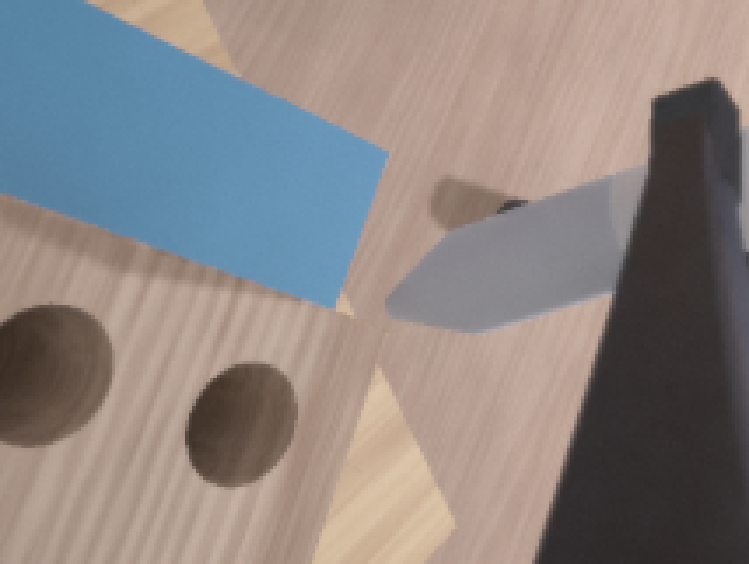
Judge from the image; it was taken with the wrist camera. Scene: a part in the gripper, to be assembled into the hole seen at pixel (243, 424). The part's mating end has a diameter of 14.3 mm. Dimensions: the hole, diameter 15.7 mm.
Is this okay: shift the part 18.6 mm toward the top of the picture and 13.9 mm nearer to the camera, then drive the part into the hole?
Not yet. That move goes the wrong way. Tilt the part's tail end 22° toward the bottom of the picture and 5° nearer to the camera, pivoting on its tip. Move the part 18.6 mm toward the bottom of the picture and 13.9 mm nearer to the camera. Then slide it straight in.
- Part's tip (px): [393, 306]
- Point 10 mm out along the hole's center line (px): [292, 437]
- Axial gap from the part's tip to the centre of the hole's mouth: 5.2 mm
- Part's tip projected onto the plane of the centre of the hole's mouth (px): [368, 302]
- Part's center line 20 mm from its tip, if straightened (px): [497, 323]
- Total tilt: 23°
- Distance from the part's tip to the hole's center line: 23.2 mm
